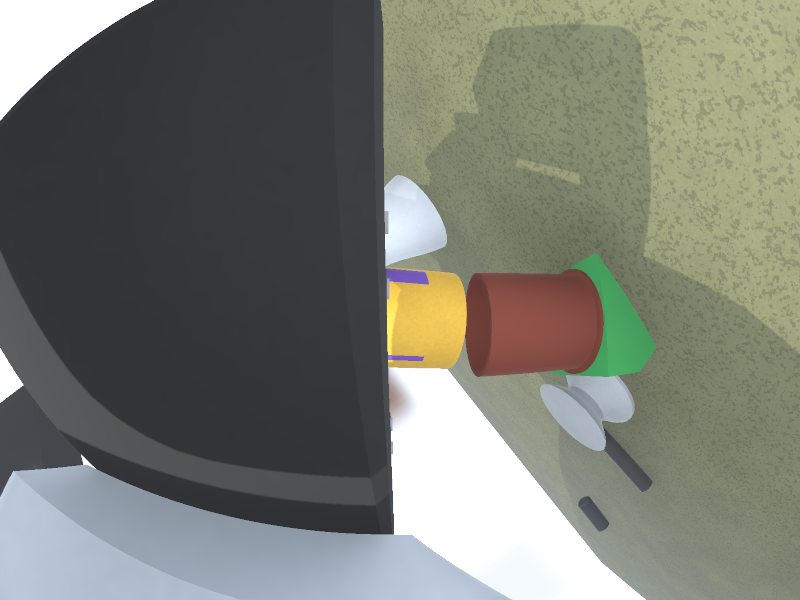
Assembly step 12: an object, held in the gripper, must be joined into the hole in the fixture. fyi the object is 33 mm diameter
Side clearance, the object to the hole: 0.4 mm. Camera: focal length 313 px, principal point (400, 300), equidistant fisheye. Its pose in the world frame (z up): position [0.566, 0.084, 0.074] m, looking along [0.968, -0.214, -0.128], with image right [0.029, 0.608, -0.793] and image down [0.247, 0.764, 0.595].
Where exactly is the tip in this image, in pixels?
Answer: (449, 320)
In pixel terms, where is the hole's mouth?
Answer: (476, 324)
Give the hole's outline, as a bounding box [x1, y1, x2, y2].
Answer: [465, 276, 490, 372]
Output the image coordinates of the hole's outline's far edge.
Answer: (465, 324)
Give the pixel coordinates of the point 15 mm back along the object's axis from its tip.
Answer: (406, 318)
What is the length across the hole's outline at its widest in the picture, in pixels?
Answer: 96
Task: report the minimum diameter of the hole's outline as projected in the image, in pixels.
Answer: 25
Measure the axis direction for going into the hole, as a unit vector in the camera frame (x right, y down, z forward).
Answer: [1.00, -0.01, 0.02]
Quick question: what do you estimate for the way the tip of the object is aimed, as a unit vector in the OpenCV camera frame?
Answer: [0.98, 0.07, 0.17]
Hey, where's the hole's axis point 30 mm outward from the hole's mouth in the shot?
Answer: (390, 326)
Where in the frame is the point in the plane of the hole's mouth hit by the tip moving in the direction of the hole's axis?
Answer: (476, 320)
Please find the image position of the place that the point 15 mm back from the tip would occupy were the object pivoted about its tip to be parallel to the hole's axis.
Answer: (405, 321)
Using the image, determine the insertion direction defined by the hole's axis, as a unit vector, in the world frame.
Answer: [0.05, 0.60, -0.80]
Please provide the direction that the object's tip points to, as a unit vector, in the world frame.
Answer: [0.21, 0.62, -0.76]
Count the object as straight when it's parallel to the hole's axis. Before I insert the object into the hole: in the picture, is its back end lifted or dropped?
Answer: Lifted
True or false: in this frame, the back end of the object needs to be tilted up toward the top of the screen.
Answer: False
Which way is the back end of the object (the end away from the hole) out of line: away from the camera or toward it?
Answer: Toward it
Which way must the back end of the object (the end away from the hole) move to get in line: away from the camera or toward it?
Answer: Away from the camera
